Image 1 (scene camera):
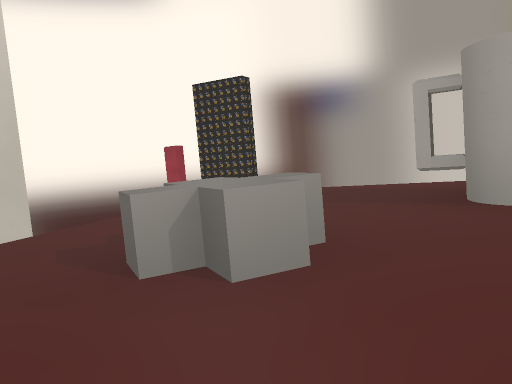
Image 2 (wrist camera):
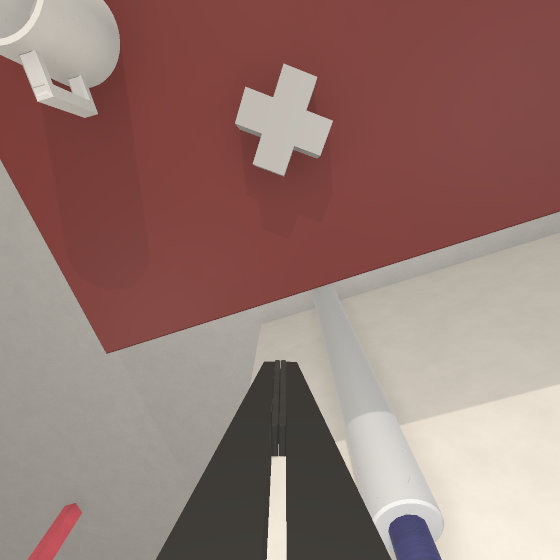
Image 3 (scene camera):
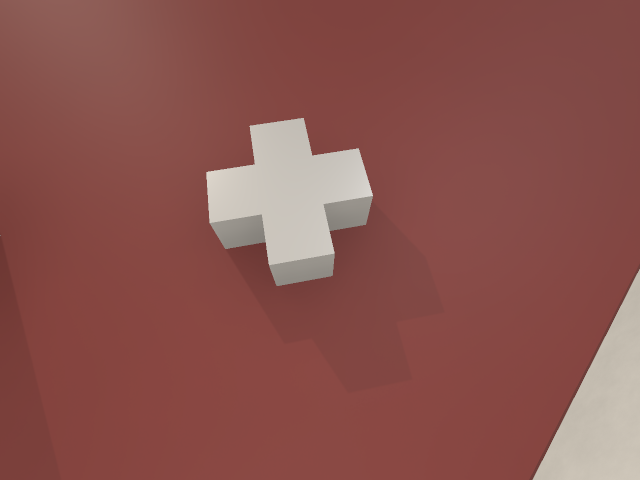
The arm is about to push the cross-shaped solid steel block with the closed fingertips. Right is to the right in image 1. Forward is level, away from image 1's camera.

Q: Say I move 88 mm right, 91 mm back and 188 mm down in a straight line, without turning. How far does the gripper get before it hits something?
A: About 199 mm
